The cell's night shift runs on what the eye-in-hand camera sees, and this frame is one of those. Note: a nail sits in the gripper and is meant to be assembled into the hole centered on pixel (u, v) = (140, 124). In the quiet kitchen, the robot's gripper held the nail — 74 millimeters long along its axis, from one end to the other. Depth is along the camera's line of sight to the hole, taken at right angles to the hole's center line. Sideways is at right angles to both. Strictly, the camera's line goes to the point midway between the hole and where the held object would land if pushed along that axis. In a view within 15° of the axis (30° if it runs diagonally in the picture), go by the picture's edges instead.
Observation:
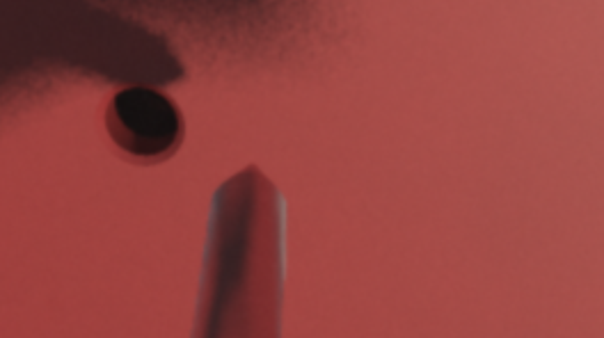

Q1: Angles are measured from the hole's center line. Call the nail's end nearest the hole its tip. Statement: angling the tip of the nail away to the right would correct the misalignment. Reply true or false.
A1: true

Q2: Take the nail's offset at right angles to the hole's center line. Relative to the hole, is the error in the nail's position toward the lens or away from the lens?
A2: Toward the lens

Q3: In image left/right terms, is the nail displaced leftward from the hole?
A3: No

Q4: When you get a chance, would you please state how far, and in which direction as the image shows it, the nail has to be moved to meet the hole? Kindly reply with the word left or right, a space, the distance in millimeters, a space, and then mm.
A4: left 9.3 mm
